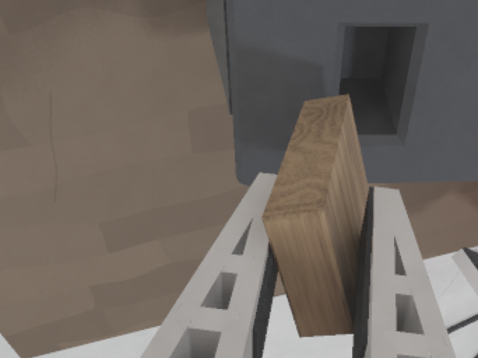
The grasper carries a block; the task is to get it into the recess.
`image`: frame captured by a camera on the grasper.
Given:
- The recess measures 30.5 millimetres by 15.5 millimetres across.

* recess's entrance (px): (374, 90)
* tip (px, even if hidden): (338, 147)
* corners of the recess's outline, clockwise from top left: (346, 31), (418, 31), (397, 140), (335, 140)
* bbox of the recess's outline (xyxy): [335, 31, 418, 140]
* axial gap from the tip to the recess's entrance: 13.2 mm
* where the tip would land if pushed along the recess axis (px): (332, 110)
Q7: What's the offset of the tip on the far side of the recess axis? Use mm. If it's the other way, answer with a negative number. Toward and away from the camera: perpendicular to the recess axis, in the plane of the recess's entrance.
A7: +3.3
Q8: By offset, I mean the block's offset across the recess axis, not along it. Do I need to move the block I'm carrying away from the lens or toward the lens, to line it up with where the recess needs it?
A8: I need to move it toward the lens.
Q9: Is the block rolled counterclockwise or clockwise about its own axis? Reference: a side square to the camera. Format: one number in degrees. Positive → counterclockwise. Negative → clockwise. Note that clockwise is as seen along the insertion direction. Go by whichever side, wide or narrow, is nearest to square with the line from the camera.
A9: +22
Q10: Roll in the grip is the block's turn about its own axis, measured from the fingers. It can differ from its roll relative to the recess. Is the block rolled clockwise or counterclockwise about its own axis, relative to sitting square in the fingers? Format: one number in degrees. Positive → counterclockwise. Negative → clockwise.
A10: +18
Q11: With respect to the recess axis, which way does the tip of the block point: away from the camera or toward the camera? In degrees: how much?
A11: away, 16°
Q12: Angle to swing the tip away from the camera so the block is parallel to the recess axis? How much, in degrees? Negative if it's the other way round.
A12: -16
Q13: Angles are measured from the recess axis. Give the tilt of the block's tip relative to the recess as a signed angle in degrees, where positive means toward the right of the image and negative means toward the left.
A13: +9°
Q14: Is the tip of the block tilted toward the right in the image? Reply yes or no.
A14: yes
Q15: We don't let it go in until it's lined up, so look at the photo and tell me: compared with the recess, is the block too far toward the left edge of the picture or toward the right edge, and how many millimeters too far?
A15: Toward the left edge, 10.3 mm
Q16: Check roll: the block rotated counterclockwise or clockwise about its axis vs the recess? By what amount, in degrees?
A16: counterclockwise, 16°
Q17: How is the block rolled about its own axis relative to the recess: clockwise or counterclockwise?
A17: counterclockwise
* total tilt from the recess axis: 18°
